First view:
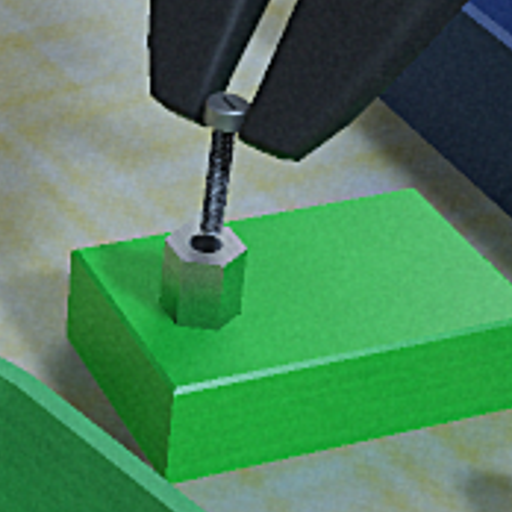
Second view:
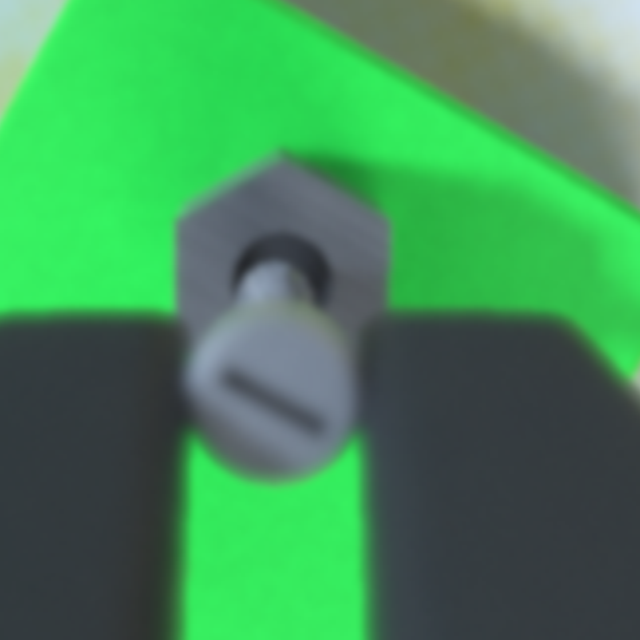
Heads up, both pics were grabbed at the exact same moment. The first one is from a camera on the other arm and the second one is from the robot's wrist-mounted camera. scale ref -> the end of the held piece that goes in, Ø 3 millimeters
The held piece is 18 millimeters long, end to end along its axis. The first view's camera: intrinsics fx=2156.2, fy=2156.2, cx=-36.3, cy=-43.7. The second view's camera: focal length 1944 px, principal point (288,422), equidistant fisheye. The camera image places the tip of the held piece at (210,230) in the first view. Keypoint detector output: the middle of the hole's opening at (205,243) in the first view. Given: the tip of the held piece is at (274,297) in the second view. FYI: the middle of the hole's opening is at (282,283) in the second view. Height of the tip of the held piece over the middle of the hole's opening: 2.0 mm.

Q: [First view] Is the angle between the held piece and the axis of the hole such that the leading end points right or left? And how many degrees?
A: 2° left
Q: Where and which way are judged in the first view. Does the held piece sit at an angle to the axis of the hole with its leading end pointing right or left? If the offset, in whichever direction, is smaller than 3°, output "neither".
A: neither
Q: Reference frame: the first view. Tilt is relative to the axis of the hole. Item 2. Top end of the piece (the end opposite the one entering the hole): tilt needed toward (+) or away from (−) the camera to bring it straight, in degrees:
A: 3°
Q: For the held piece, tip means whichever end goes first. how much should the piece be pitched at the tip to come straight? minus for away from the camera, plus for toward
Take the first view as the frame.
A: -3°
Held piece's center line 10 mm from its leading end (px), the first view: (220,161)
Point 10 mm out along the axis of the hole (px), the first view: (212,177)
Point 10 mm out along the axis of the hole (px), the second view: (283,314)
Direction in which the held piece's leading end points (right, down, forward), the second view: [-0.01, -0.25, 0.97]
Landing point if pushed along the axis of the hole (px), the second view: (274,292)
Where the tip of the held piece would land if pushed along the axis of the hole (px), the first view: (209,243)
